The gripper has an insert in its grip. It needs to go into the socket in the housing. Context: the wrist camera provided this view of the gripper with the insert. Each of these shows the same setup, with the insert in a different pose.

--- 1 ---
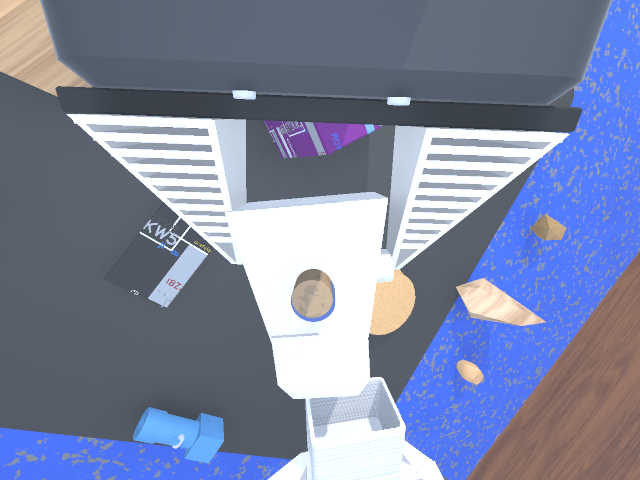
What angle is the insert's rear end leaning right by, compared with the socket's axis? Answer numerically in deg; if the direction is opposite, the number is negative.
-4

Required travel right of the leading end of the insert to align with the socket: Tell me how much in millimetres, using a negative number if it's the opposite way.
9.8

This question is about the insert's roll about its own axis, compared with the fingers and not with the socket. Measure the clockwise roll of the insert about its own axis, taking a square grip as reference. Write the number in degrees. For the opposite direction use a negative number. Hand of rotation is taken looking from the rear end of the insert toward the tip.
2

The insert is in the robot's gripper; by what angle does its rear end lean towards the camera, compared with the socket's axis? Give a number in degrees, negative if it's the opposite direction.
-6
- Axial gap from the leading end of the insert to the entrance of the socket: 14.3 mm

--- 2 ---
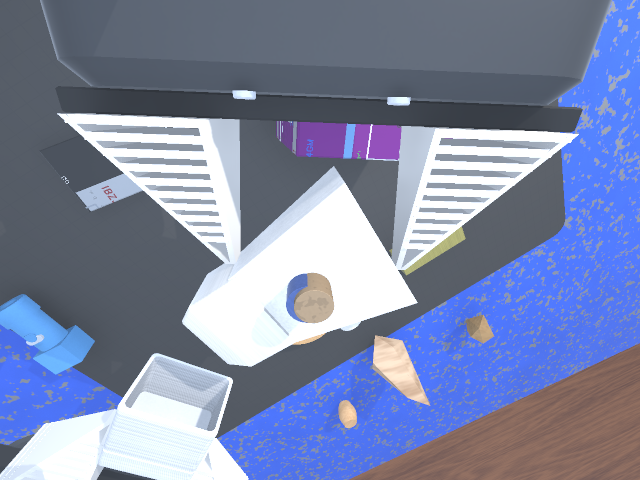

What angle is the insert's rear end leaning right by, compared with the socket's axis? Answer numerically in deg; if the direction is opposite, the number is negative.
30

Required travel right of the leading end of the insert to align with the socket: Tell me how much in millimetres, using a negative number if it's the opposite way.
0.0

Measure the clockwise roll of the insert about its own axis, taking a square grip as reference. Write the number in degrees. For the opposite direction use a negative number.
-7

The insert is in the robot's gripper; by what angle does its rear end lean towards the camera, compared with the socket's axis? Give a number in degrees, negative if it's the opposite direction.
-2
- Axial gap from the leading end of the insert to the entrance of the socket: 29.7 mm

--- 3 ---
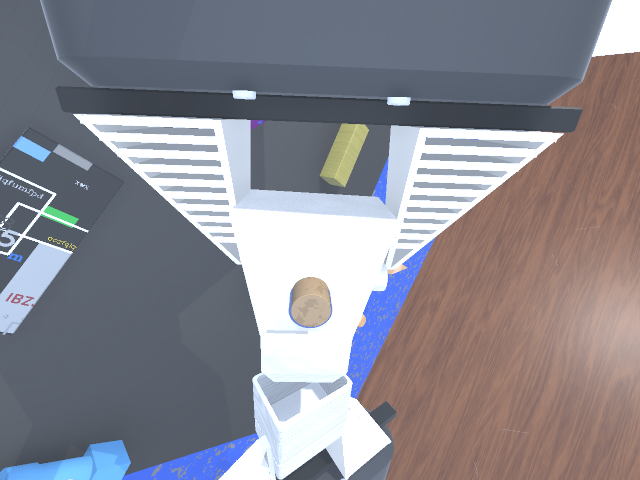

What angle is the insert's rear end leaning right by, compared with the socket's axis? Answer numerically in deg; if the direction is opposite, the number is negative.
1

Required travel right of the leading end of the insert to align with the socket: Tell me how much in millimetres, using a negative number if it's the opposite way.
0.0

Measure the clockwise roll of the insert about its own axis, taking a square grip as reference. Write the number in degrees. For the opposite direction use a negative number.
-3

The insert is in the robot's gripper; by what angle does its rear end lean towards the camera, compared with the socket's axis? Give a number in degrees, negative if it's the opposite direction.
-1
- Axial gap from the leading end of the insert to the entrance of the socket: 8.9 mm

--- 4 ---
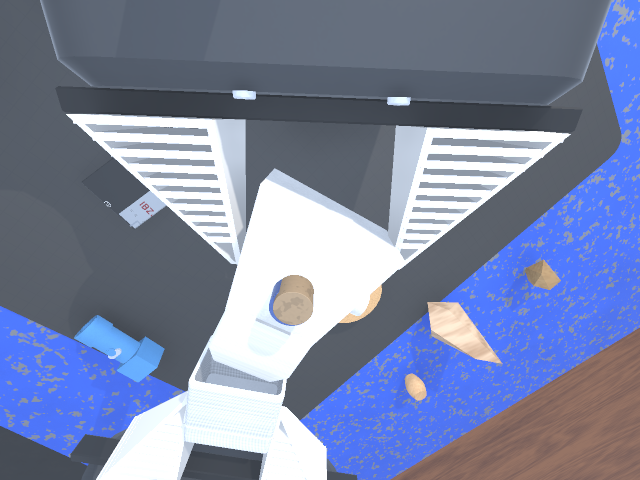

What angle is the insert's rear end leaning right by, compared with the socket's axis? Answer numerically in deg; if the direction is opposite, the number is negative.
15

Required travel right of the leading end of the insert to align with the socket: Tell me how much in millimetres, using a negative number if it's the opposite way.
-0.4

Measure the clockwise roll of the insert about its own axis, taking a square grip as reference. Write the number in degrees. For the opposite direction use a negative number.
0
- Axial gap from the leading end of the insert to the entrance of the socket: 5.0 mm

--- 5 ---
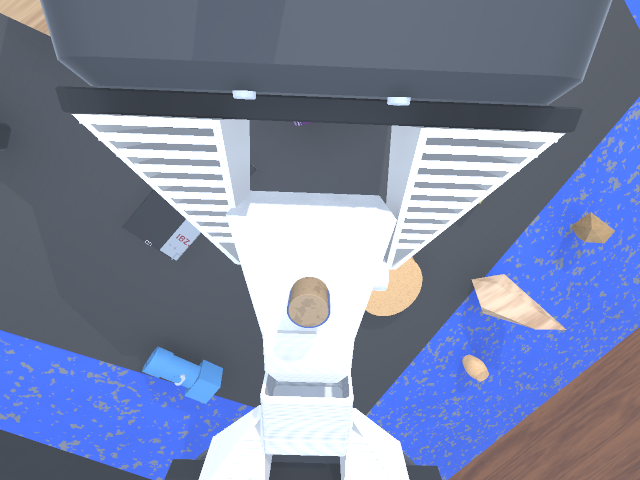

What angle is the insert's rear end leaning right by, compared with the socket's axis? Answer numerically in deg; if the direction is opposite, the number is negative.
0

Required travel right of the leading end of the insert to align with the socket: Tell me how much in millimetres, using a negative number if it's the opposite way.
0.0

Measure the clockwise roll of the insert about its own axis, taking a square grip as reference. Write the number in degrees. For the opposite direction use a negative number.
0

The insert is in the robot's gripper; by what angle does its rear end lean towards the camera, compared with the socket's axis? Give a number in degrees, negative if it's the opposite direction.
0
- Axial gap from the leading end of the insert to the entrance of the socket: 3.8 mm
